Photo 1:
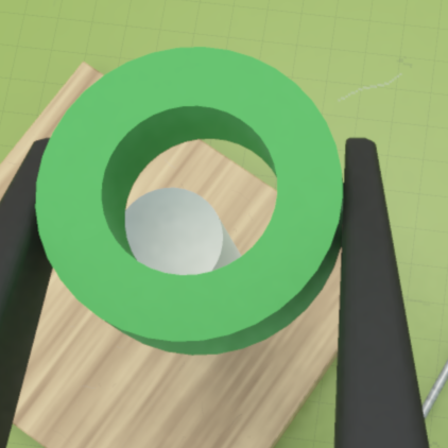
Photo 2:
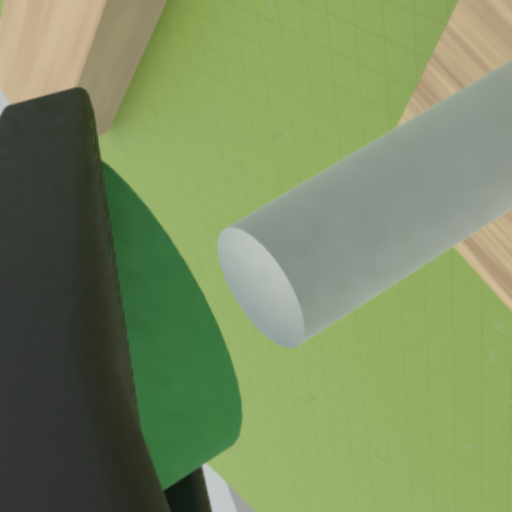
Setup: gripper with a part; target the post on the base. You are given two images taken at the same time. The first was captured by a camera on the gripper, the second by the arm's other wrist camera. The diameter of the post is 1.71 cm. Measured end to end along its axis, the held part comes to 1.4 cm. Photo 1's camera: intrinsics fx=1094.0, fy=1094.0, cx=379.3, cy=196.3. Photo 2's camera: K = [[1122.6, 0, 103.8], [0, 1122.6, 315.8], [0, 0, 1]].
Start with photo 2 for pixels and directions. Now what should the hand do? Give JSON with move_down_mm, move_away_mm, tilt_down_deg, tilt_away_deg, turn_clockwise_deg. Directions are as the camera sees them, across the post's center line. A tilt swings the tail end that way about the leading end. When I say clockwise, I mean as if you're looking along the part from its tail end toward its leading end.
{"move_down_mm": 6.6, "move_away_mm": 5.0, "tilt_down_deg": 0, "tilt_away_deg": 0, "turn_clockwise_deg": 0}
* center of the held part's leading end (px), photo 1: (205, 215)
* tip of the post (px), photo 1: (168, 239)
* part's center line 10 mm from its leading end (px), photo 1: (194, 196)
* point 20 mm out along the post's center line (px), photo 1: (142, 208)
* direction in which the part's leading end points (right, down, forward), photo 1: [0.00, 0.27, 0.96]
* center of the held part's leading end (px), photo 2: (137, 297)
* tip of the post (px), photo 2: (259, 288)
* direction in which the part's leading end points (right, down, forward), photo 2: [0.83, -0.49, 0.26]
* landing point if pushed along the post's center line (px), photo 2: (245, 233)
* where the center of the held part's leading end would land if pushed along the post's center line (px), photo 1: (220, 239)
